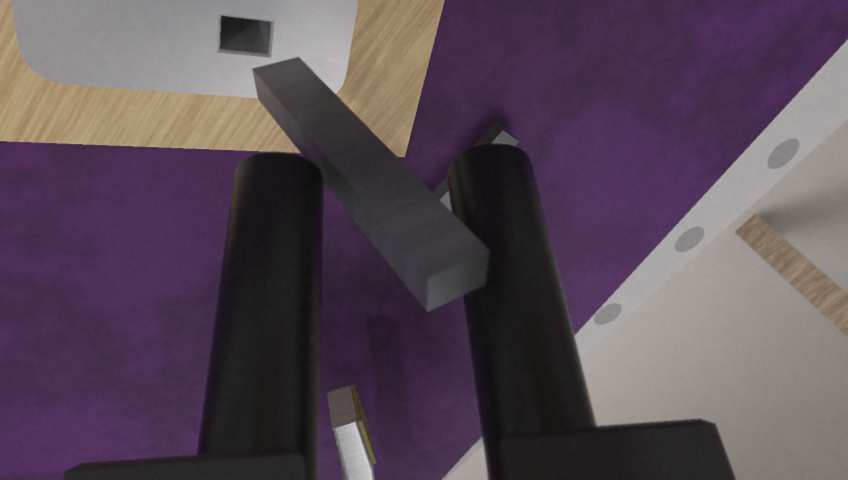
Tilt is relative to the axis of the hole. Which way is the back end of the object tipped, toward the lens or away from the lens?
Away from the lens
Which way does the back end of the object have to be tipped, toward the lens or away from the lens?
Toward the lens
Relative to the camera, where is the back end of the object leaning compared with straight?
Away from the camera
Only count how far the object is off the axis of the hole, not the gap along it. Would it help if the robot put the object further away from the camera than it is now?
No
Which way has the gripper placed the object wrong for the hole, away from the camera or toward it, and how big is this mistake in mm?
Away from the camera, 2 mm.
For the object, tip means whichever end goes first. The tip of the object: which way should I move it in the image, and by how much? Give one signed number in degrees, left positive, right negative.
-13°
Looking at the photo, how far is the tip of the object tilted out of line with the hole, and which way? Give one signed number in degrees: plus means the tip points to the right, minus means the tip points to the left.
-13°
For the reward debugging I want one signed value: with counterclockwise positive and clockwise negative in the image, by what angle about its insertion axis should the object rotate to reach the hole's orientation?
-14°
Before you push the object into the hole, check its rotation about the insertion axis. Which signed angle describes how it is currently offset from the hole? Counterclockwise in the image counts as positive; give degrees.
+14°
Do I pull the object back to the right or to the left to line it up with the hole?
left
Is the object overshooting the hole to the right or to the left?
right
